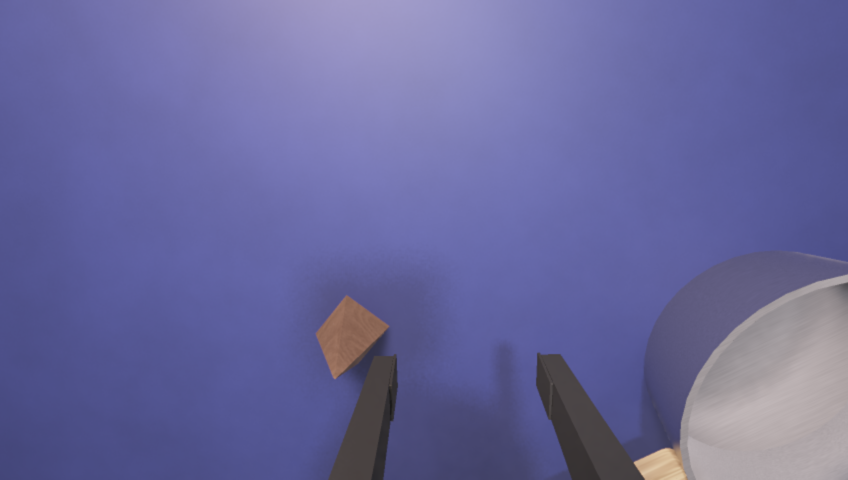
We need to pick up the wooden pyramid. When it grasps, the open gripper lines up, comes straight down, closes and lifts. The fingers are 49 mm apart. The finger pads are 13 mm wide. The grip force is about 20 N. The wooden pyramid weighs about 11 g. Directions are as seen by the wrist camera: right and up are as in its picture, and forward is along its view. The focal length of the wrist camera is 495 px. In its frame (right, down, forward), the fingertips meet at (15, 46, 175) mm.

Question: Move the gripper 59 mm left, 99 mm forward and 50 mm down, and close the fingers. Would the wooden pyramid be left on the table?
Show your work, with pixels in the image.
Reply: Open fingertips: (299, 413) and (387, 412)
Their height above the table: 27 mm
Way in: clear.
Between the pads: nothing. They close 20 mm to the side of it.
Answer: Yes
